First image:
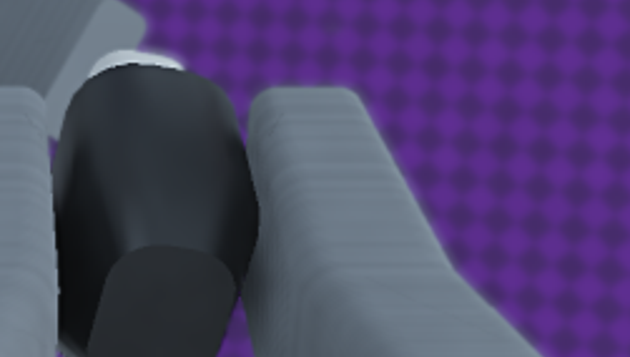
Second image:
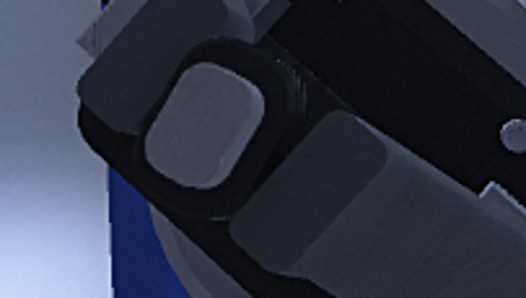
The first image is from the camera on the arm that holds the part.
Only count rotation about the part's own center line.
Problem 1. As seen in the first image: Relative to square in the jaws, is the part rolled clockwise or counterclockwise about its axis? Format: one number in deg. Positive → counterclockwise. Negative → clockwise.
-11
